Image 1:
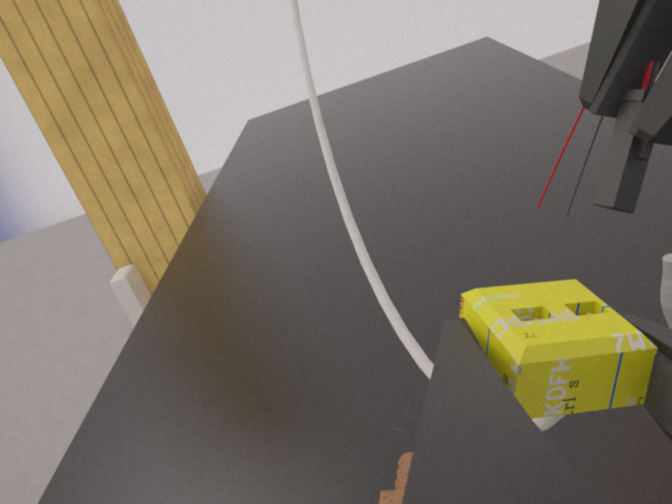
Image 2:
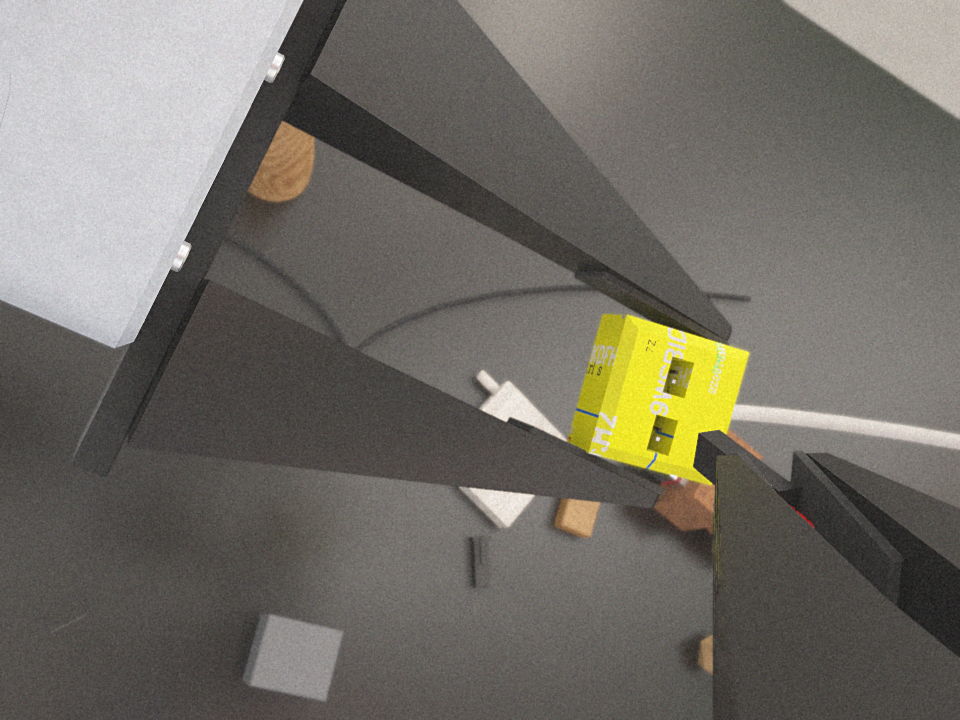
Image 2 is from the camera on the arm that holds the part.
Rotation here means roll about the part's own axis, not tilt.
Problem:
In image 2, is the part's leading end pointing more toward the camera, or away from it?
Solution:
away
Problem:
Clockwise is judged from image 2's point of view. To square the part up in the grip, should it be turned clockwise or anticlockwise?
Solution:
anticlockwise
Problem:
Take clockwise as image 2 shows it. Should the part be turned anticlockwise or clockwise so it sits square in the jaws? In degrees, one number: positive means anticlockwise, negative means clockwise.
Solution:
5
